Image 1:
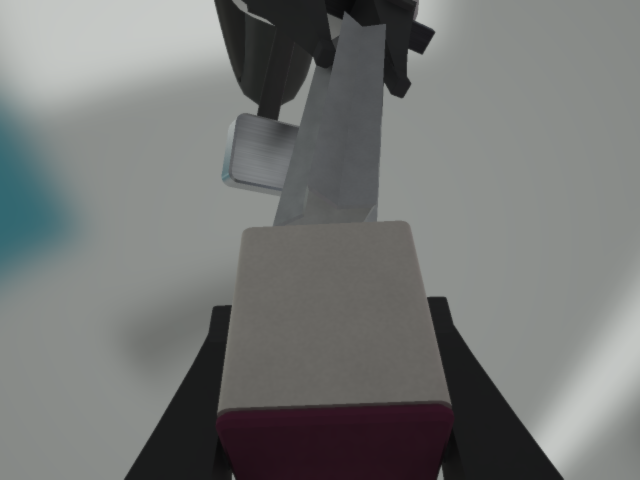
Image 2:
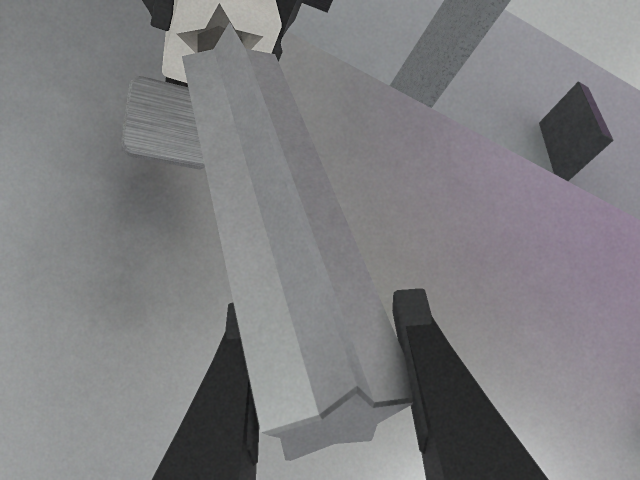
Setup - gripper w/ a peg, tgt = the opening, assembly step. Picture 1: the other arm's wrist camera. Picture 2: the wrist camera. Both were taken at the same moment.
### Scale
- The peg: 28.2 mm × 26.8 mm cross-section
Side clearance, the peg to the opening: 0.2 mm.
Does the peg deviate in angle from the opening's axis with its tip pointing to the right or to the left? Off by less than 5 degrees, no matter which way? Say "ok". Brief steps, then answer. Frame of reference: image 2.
Tip at (229, 67)
50 mm back along its center line: (262, 174)
If it were straight, that would be at (237, 168)
The difference has a component of 25.3 px to the right
At about 4.08 px/mm, that's 25.3 / 4.08 = 6.2 mm
Its back end leans asin(6.2 / 50) = 7° that way, so its tip points to the left
=> Left

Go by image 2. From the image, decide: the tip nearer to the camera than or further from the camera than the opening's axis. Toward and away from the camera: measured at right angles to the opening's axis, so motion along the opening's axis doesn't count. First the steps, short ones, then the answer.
Image 2: tip at (229, 67), opening at (220, 48)
Image 1: tip at (328, 230), opening at (327, 279)
Let g be the gap along the axis, d the offset away from image 2's camera, and s the offset to the right in image 2
s ≈ 2.3 mm
In image 2 it looks 5.5 mm out along the axis: 0.43 g + 0.9 d - 0.01 s = 5.5
In image 1 it looks 12.5 mm out along the axis: 0.74 g + 0.64 d - 0.23 s = 12.5
Solving: g = 21.0 mm, d = -3.9 mm
=> Nearer

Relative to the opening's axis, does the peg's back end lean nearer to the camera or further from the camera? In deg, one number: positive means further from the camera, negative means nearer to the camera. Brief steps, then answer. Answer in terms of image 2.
If it were straight, the peg would be seen about 27° from end-on
It's seen about 31° from end-on
Its back end leans 31 - 27 = 4° further from the camera, so its tip points nearer to the camera
=> 4

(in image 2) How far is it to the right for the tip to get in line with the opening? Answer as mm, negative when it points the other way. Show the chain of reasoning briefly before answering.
Tip at (229, 67), opening at (220, 48)
Gap along the axis ≈ 21.2 mm
Pushed straight in, it lands at (226, 37)
Its miss has a component of 6.7 px to the right
Scale that way ≈ 2.97 px/mm
Offset = 6.7 / 2.97 = 2.3 mm
=> -2.3
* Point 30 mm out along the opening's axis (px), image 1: (324, 195)
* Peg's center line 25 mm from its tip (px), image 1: (337, 172)
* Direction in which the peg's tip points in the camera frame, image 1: [-0.12, 0.69, -0.71]
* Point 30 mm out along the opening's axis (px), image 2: (223, 94)
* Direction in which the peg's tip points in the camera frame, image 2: [-0.27, -0.74, 0.61]
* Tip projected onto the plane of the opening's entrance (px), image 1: (331, 293)
